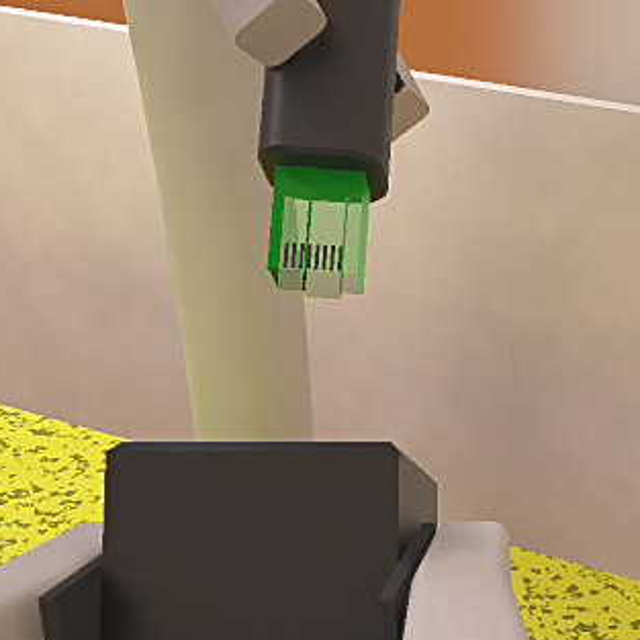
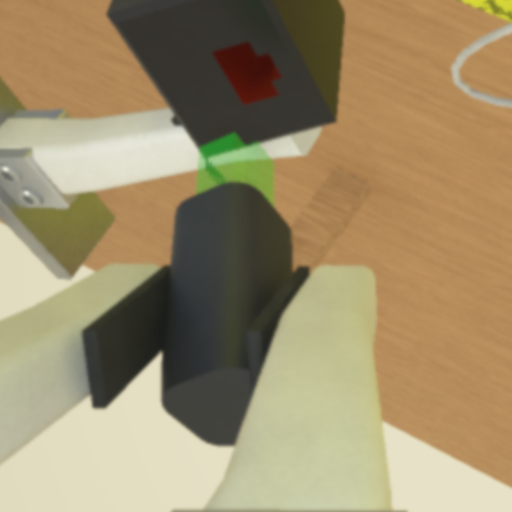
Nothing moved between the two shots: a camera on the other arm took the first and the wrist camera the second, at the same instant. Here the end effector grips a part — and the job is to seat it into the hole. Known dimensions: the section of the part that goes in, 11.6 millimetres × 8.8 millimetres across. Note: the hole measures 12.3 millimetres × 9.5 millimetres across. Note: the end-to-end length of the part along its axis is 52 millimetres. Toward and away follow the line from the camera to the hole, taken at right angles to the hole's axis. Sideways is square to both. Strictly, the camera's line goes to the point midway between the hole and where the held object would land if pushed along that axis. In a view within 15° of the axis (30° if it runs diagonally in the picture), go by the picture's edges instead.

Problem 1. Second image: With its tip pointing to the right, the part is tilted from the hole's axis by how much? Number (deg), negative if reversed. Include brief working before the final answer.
Tip at (236, 163)
50 mm back along its center line: (229, 399)
If it were straight, that would be at (192, 402)
The difference has a component of 35.7 px to the right
At about 7.84 px/mm, that's 35.7 / 7.84 = 4.6 mm
Its rear end leans asin(4.6 / 50) = 5° that way, so its tip points to the left
Answer: -5

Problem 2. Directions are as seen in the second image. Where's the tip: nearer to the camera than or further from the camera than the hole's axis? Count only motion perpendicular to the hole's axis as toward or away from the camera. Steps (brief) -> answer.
The second image: tip at (236, 163), hole at (246, 74)
The first image: tip at (316, 282), hole at (301, 462)
Let g be the gap along the axis, d the offset away from the second image's camera, and s the offset to the right in the second image
s ≈ 1.2 mm
In the second image it looks 14.8 mm out along the axis: 0.58 g + 0.81 d = 14.8
In the first image it looks 24.1 mm out along the axis: 0.99 g + 0.11 d - 0.09 s = 24.1
Solving: g = 24.4 mm, d = 0.8 mm
Answer: further
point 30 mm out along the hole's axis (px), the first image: (305, 240)
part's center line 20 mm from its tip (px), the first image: (326, 144)
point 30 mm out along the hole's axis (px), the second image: (225, 179)
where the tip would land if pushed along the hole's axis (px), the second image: (252, 79)
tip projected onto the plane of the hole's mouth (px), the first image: (312, 463)

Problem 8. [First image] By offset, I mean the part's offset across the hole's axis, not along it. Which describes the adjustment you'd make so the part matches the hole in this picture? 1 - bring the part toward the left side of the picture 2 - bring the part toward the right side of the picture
1

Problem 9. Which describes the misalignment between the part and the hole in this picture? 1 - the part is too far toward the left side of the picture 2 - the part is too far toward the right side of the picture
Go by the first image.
2
